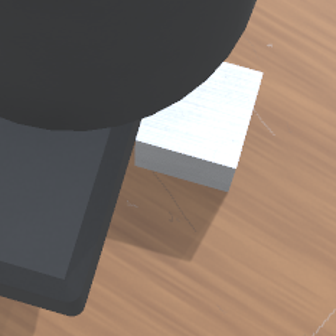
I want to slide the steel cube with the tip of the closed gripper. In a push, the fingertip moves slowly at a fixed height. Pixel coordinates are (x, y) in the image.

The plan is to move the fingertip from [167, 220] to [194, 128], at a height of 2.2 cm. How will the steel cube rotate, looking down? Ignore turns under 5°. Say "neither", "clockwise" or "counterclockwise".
neither
